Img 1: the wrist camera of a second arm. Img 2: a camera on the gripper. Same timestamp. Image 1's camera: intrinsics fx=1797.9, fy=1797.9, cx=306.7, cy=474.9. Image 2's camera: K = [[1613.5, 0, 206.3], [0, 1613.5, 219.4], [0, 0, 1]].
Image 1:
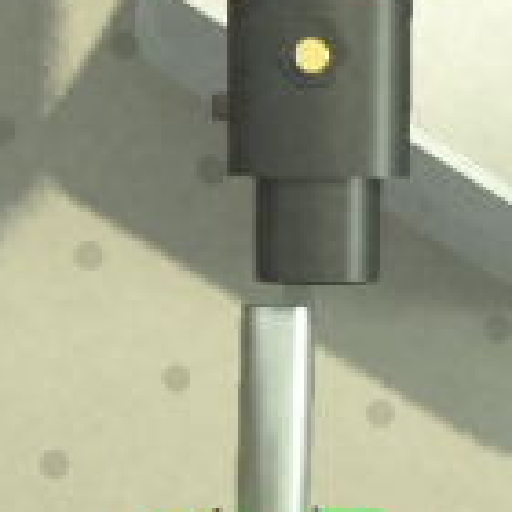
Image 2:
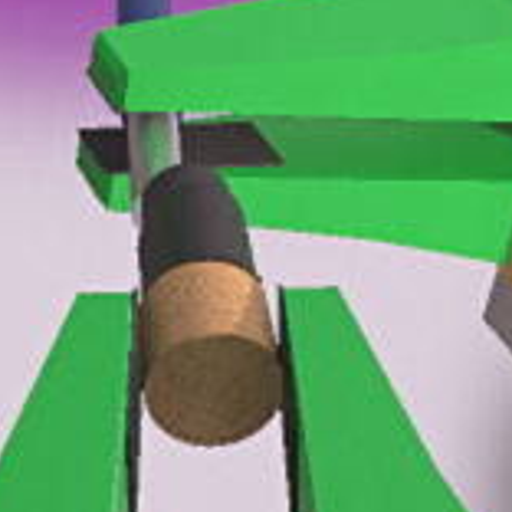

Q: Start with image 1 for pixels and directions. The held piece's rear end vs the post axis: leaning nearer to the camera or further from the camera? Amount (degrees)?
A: 2° nearer

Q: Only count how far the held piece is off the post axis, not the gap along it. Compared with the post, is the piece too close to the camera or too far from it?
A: Too close

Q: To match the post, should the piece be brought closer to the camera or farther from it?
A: Farther

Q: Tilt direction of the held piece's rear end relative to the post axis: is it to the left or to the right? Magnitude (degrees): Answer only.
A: 1° left
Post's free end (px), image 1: x=278, y=305
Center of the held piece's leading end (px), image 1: x=316, y=280
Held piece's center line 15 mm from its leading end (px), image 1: x=318, y=110
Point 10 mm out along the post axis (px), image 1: x=282, y=195
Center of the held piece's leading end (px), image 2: x=185, y=202
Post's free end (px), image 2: x=158, y=213
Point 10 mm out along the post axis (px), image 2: x=161, y=252
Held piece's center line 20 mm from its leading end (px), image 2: x=199, y=289
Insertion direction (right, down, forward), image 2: [-0.06, -0.48, 0.88]
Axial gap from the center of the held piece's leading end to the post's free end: 2.6 mm
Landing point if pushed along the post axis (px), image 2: x=184, y=192
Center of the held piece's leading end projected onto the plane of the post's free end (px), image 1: x=315, y=309
